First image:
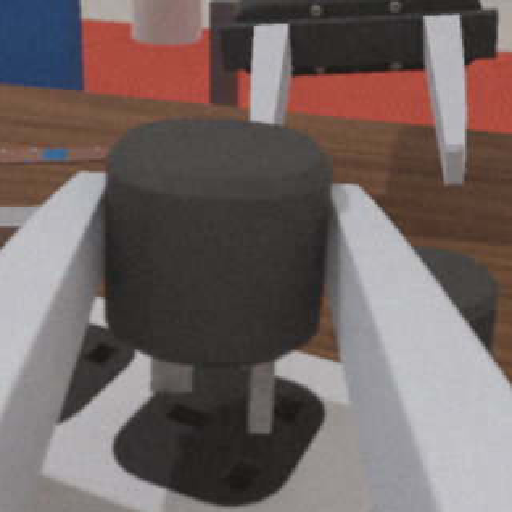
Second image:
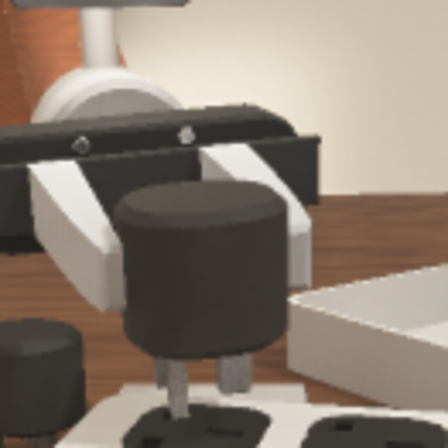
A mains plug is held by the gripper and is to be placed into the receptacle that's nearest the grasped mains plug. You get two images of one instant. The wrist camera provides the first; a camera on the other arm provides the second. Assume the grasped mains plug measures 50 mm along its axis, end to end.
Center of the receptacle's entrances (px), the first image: (222, 425)
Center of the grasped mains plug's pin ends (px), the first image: (209, 389)
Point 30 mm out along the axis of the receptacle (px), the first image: (223, 292)
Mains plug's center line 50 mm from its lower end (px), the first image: (220, 146)
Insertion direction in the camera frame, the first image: [-0.02, 0.95, 0.32]
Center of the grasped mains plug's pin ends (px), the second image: (206, 395)
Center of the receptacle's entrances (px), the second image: (197, 430)
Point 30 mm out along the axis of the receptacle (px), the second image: (196, 317)
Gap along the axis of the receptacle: 9 mm
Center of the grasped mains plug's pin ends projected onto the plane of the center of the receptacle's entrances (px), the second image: (206, 427)
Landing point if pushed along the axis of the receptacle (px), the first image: (209, 428)
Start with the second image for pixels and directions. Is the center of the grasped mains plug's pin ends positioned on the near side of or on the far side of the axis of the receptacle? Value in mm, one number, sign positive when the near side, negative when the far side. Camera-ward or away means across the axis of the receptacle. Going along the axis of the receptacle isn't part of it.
-1
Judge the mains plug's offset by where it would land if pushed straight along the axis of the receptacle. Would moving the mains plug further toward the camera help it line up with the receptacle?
Yes
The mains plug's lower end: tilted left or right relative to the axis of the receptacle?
Right
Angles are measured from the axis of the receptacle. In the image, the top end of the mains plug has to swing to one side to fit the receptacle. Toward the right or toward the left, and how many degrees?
Toward the right, 2°
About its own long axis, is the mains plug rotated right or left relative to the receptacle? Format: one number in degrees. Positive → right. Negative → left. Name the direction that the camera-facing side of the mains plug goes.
26
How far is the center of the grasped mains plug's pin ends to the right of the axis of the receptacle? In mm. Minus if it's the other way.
2
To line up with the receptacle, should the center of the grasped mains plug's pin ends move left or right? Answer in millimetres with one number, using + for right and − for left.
-2
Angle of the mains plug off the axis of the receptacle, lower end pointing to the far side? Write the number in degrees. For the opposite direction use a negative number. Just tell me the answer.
3
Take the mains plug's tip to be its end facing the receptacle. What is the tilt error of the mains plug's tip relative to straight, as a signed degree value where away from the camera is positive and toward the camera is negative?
+3°
